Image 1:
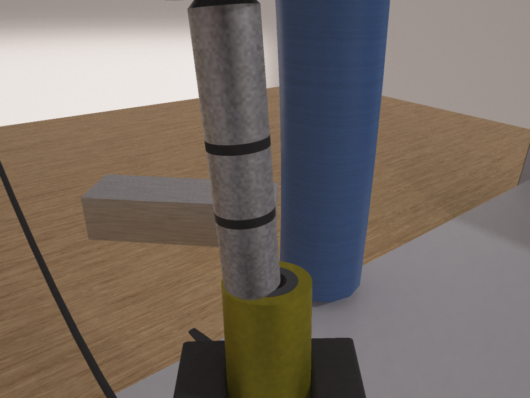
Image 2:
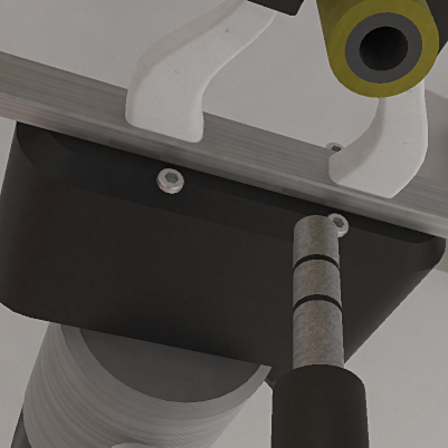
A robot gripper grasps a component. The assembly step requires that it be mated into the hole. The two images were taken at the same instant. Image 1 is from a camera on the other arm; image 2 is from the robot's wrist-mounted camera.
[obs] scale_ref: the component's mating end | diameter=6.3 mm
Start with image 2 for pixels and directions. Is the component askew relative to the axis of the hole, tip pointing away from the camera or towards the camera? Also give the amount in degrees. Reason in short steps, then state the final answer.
Tip at [315, 227]
30 mm back along its center line: [319, 393]
If it were straight, that would be at [338, 386]
The difference has a component of 4.1 px away from the camera
At about 5.43 px/mm, that's 4.1 / 5.43 = 0.8 mm
Its back end leans asin(0.8 / 30) = 2° that way, so its tip points towards the camera
Final answer: towards, 2°

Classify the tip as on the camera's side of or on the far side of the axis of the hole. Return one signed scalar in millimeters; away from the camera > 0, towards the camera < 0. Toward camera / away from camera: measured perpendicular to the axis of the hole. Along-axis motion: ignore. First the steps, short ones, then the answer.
Image 2: tip at [315, 227], hole at [383, 48]
Image 1: tip at [252, 288], hole at [266, 280]
Let g be the gap along the axis, d the offset away from image 2's camera, and s the offset to the right in image 2
s ≈ -14.8 mm
In image 2 it looks 21.0 mm out along the axis: 0.49 g + 0.86 d + 0.1 s = 21.0
In image 1 it looks -0.9 mm out along the axis: 0.88 g - 0.4 d + 0.27 s = -0.9
Solving: g = 12.2 mm, d = 19.2 mm
Final answer: 19.2

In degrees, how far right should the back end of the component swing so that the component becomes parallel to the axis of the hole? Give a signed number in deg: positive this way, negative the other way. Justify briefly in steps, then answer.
Tip at [315, 227]
30 mm back along its center line: [319, 393]
If it were straight, that would be at [338, 386]
The difference has a component of 21.1 px left
At about 8.34 px/mm, that's 21.1 / 8.34 = 2.5 mm
Its back end leans asin(2.5 / 30) = 5° that way, so its tip points right
Final answer: 5

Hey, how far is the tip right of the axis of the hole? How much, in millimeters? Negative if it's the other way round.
-14.8
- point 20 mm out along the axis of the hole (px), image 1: [264, 168]
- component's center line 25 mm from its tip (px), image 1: [228, 55]
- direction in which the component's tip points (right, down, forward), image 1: [0.07, 0.92, 0.38]
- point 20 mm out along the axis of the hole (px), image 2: [407, 126]
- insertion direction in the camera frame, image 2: [-0.10, -0.65, 0.75]
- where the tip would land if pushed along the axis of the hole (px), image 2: [308, 177]
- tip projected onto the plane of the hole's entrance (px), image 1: [255, 378]
